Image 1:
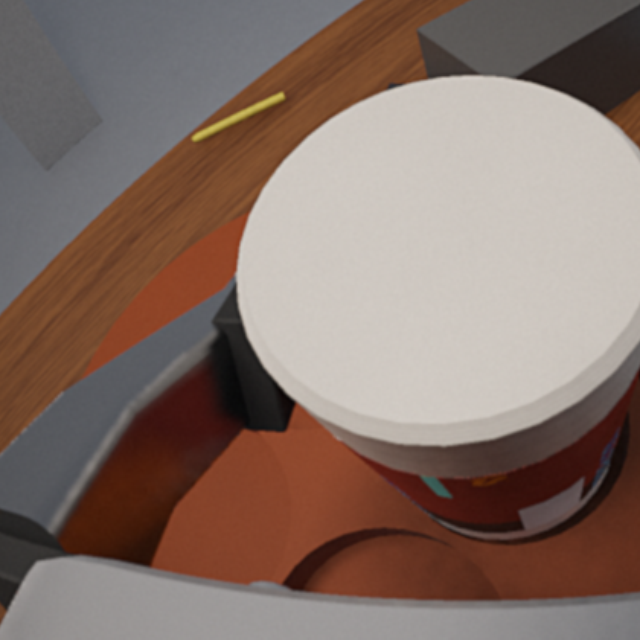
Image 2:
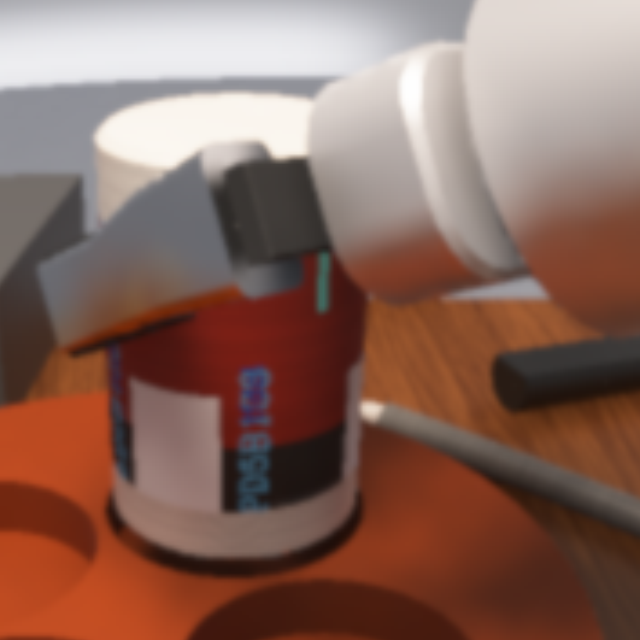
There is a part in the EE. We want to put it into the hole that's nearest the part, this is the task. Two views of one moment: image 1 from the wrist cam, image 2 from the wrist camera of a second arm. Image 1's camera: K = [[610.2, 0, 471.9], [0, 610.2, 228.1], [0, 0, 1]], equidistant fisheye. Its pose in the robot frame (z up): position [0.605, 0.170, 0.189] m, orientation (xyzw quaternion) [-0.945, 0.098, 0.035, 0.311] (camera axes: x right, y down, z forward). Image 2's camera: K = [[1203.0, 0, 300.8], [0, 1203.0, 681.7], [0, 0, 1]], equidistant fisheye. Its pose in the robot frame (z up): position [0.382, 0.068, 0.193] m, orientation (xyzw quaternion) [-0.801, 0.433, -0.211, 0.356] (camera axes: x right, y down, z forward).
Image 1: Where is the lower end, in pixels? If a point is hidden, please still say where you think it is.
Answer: (501, 429)

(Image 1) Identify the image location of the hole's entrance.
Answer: (509, 426)

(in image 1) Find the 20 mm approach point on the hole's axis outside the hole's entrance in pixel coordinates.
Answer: (503, 404)

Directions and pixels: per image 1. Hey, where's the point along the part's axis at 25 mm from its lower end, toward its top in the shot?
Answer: (493, 399)

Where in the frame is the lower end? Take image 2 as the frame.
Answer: (234, 495)

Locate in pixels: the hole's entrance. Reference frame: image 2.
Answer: (234, 502)

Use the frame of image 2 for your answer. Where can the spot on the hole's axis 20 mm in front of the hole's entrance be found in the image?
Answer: (234, 436)

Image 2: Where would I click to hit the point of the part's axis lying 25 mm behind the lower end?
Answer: (235, 410)

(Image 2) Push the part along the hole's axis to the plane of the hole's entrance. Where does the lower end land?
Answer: (234, 507)

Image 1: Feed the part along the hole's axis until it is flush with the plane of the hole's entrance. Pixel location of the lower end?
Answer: (503, 433)

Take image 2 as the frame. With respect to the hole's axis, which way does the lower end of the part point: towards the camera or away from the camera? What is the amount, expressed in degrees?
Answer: 0 degrees

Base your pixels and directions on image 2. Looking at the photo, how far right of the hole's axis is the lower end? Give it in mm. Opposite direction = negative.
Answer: 0.0

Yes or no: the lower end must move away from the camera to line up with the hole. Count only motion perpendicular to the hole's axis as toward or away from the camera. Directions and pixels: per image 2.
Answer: Yes
